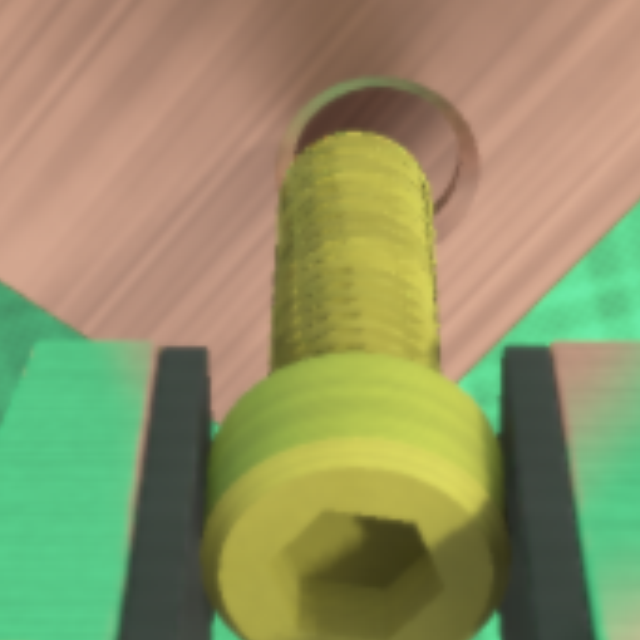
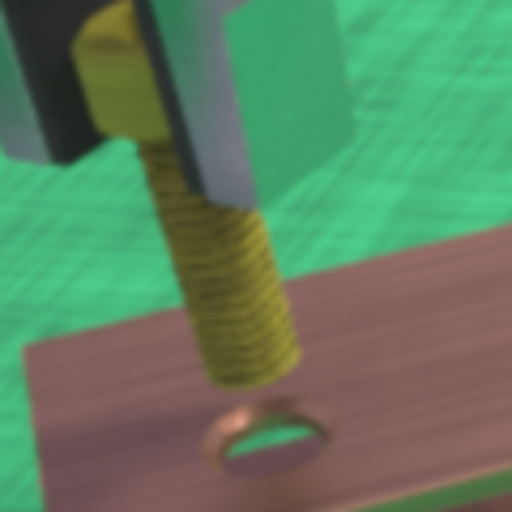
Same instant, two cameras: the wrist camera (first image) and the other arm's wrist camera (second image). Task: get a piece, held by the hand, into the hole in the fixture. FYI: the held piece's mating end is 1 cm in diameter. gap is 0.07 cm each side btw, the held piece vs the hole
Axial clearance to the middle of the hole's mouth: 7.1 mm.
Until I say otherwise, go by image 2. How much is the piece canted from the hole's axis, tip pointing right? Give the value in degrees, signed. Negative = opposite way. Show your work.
Tip at (253, 364)
10 mm back along its center line: (229, 280)
If it were straight, that would be at (233, 279)
The difference has a component of 4.5 px left
At about 10.32 px/mm, that's 4.5 / 10.32 = 0.4 mm
Its rear end leans asin(0.4 / 10) = 2° that way, so its tip points right
Answer: 2

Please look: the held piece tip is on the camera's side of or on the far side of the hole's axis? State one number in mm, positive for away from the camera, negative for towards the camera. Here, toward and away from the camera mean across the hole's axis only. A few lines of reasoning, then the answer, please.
Image 2: tip at (253, 364), hole at (269, 436)
Image 1: tip at (354, 197), hole at (377, 172)
Let g be the gap along the axis, d the offset away from image 2's camera, and s the offset to the right in image 2
s ≈ 0.1 mm
In image 2 it looks 7.3 mm out along the axis: 0.84 g + 0.54 d = 7.3
In image 1 it looks 1.4 mm out along the axis: 0.45 g - 0.66 d - 0.61 s = 1.4
Solving: g = 7.0 mm, d = 2.6 mm
Answer: 2.6
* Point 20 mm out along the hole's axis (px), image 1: (392, 323)
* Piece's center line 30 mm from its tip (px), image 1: (355, 474)
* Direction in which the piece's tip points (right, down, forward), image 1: [-0.01, -0.61, 0.79]
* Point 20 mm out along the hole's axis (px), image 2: (229, 266)
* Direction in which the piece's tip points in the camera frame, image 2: [0.17, 0.85, 0.50]
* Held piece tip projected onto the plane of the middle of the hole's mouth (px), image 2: (267, 423)
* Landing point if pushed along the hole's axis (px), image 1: (351, 149)

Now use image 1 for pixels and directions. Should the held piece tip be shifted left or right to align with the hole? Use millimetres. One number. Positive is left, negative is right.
-1.7

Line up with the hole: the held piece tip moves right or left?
Right
